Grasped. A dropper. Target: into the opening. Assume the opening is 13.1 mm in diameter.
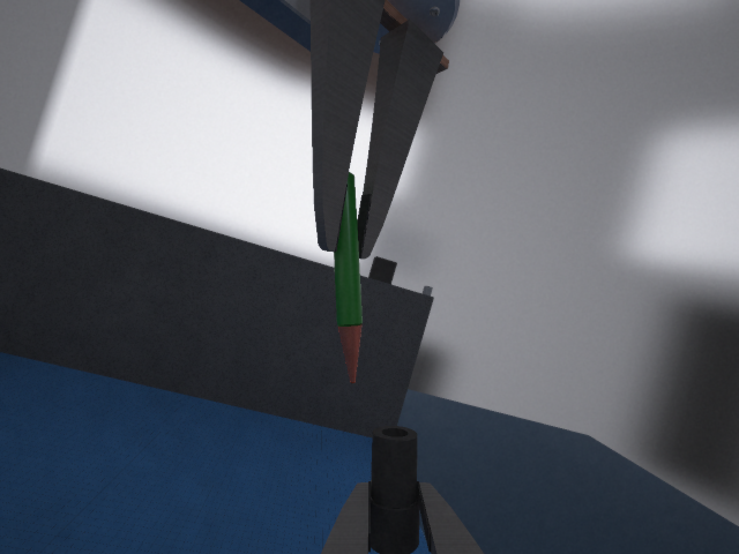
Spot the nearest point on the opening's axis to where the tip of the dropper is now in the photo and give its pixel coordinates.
[396, 383]
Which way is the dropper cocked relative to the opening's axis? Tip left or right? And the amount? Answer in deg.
right, 5°
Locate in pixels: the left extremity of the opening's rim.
[381, 431]
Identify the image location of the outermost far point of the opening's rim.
[394, 428]
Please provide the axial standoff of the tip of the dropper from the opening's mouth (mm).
23 mm
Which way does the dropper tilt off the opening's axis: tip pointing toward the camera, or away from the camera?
away
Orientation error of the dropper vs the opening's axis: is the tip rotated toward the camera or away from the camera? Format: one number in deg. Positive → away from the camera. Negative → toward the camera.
2
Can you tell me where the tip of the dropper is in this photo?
[352, 382]
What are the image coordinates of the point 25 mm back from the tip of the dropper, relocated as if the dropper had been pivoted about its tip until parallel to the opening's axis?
[354, 330]
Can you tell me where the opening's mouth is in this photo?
[394, 432]
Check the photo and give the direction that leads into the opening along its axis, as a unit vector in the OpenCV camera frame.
[-0.03, 0.99, -0.12]
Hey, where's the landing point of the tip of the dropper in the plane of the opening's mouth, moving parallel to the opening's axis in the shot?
[350, 432]
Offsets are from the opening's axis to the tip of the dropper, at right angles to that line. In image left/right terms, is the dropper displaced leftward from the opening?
Yes
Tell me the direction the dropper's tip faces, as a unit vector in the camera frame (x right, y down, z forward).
[0.06, 0.99, -0.09]
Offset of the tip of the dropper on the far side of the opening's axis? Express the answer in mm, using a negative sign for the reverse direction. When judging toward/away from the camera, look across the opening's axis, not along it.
-3
